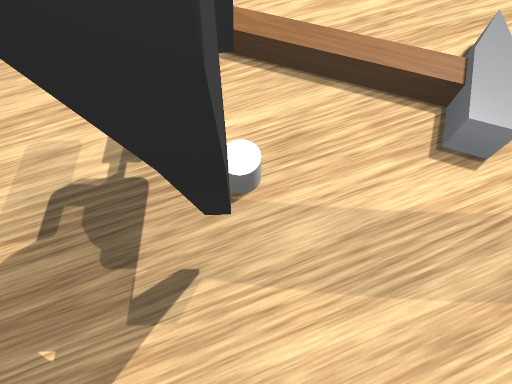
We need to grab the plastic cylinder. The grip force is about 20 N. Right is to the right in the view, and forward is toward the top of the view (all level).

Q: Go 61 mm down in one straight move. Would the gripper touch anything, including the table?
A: Yes.
